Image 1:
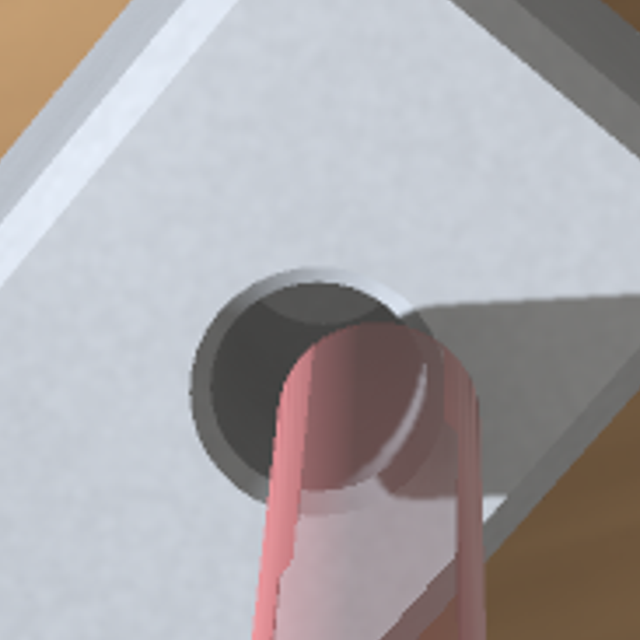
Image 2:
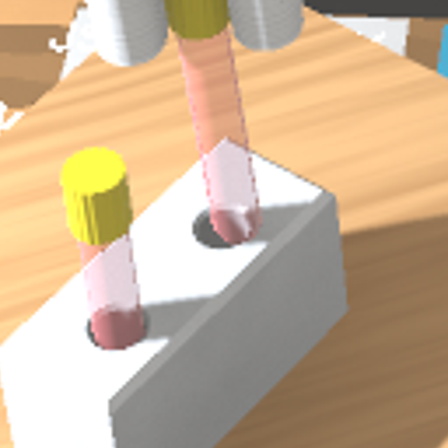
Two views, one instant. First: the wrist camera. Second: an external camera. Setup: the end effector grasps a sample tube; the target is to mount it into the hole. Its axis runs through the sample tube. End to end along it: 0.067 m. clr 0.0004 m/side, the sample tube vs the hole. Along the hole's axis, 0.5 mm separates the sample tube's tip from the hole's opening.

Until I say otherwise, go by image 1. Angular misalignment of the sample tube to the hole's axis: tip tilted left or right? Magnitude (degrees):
1° right
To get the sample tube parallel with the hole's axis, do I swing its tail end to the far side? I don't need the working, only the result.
no
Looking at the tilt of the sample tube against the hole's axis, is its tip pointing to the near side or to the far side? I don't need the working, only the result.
near side
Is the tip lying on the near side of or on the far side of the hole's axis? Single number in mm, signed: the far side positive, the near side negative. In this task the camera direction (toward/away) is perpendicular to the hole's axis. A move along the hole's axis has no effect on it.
0.6
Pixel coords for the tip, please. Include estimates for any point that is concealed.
(379, 409)
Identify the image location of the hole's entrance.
(318, 392)
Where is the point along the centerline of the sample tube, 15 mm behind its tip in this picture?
(373, 551)
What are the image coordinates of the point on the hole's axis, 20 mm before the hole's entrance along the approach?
(314, 536)
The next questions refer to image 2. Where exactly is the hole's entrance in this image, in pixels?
(223, 226)
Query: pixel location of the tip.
(238, 225)
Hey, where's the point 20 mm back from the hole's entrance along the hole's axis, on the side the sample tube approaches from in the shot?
(212, 144)
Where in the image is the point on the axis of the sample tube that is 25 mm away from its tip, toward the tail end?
(221, 134)
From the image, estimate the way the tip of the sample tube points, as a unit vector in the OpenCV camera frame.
[0.01, 0.69, 0.72]
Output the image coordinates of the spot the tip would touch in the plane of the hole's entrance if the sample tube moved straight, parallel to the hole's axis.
(238, 227)
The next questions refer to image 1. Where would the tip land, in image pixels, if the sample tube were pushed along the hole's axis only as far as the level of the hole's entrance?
(379, 406)
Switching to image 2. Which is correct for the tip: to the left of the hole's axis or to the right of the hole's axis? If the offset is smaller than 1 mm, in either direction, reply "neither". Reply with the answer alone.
right
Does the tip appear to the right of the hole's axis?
yes
